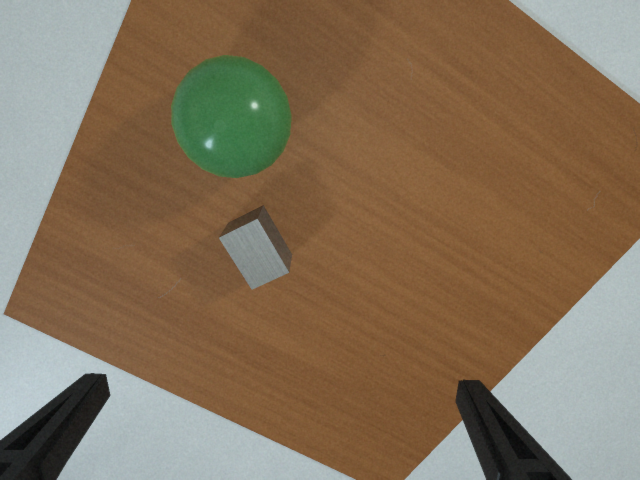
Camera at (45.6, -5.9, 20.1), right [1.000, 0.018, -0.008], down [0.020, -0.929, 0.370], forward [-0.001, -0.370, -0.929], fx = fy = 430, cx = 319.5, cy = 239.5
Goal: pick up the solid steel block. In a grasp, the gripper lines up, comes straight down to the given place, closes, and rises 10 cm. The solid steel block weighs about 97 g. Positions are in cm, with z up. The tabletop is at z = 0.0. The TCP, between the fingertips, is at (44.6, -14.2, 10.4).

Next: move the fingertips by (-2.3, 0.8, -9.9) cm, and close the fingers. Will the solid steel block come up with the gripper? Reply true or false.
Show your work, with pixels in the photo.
Open fingertips: (152, 232) and (353, 235)
Their height above the table: 0.5 cm
Way in: clear.
The fingers overlap it by 1.6 cm from their tips.
Width at the pads: 2.6 cm
Once gripped, the pads press on it about 10° from head-on.
Weight: about 97 g
Center of mass: (257, 246), 0.5 cm horizontally from the middle of where it's gripped
The pads can hold that.
Answer: true

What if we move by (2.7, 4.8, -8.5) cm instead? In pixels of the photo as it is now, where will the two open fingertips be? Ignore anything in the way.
(246, 157) and (477, 161)

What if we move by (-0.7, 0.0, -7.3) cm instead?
(168, 271) and (392, 275)

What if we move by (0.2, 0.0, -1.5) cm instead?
(137, 352) and (450, 358)

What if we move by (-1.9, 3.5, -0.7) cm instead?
(28, 257) and (394, 264)

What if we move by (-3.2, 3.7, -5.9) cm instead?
(80, 196) and (340, 200)
